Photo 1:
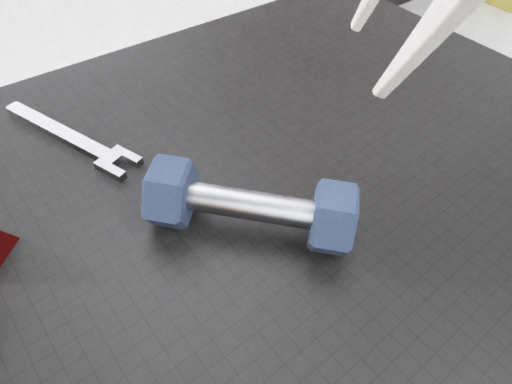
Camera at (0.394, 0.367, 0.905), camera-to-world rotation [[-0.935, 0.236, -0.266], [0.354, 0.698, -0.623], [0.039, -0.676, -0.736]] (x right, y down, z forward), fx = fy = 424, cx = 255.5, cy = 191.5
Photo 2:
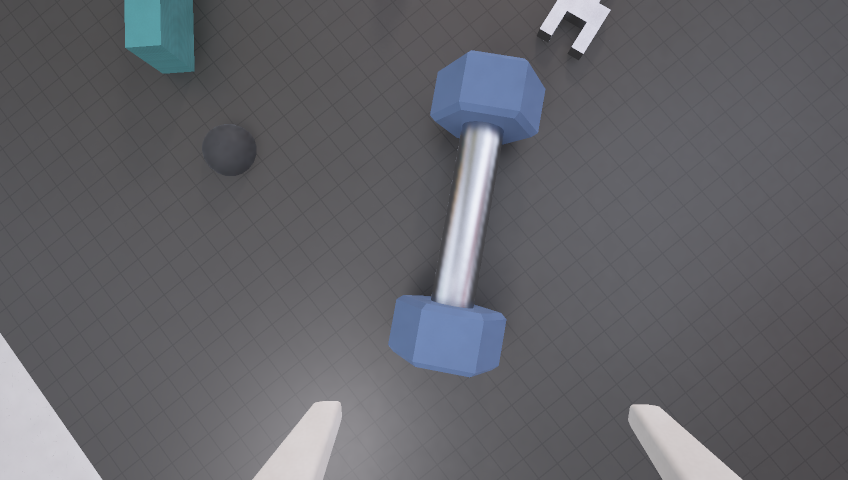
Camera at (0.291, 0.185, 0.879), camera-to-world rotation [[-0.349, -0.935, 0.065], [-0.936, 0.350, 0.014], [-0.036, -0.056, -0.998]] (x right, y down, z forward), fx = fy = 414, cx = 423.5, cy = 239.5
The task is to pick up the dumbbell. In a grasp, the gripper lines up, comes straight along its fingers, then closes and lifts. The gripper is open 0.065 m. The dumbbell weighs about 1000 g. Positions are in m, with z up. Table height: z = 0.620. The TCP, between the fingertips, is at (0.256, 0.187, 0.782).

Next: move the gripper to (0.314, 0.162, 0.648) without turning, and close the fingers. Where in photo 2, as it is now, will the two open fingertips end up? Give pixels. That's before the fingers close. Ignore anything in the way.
(404, 210) and (520, 210)

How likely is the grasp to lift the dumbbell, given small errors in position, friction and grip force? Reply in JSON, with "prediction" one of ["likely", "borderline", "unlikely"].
{"prediction": "borderline"}

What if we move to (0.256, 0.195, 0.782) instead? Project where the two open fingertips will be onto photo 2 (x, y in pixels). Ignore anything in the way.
(311, 421) and (598, 424)

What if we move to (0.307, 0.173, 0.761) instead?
(343, 196) and (572, 194)

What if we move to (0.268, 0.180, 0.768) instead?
(364, 337) and (612, 338)
